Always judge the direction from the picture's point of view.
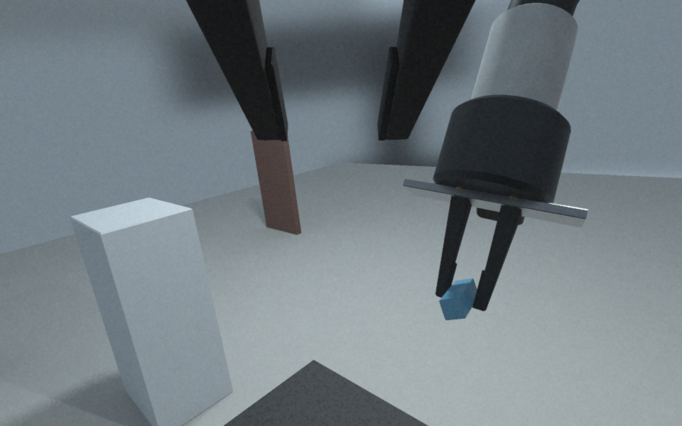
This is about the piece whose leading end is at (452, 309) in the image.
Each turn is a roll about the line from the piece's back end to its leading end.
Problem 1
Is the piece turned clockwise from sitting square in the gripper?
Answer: no

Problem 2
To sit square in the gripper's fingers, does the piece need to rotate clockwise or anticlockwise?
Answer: clockwise
